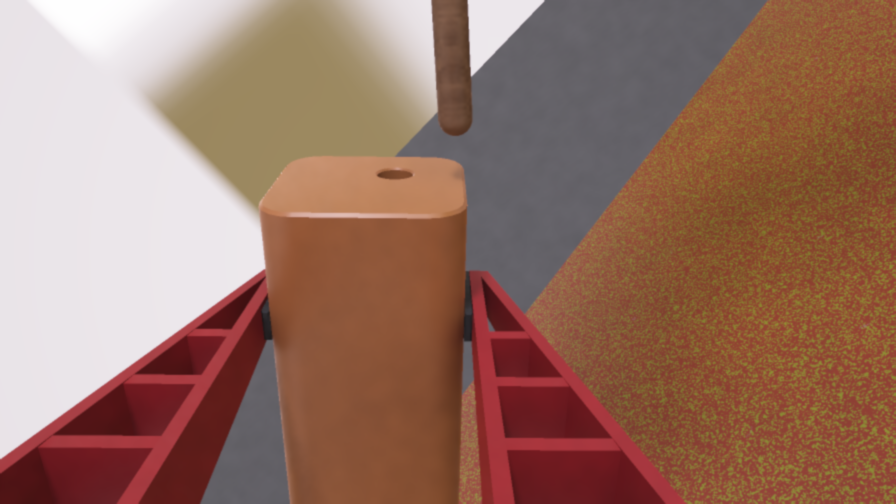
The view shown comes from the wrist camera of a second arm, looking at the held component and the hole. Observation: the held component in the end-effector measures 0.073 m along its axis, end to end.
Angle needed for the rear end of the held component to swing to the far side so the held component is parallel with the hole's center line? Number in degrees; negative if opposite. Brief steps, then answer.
If it were straight, the held component would be seen about 76° from end-on
It's seen about 78° from end-on
Its rear end leans 78 - 76 = 2° to the far side, so its leading end points to the near side
Final answer: -2
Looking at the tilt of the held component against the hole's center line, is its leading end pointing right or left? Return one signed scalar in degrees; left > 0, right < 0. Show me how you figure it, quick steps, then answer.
Leading end at (456, 135)
10 mm back along its center line: (453, 71)
If it were straight, that would be at (457, 71)
The difference has a component of 4.3 px left
At about 6.5 px/mm, that's 4.3 / 6.5 = 0.7 mm
Its rear end leans asin(0.7 / 10) = 4° that way, so its leading end points right
Final answer: -4
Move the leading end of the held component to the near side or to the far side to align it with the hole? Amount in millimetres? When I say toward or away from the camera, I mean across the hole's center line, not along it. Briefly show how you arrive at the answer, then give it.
Leading end at (456, 135), hole at (395, 173)
Gap along the axis ≈ 8.4 mm
Pushed straight in, it lands at (455, 185)
Its miss has a component of 11.8 px to the near side
Scale that way ≈ 1.81 px/mm
Offset = 11.8 / 1.81 = 6.5 mm
Final answer: far side, 6.5 mm
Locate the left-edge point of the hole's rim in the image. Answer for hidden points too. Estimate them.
(377, 173)
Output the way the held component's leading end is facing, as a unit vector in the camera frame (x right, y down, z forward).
[0.05, 0.92, 0.38]
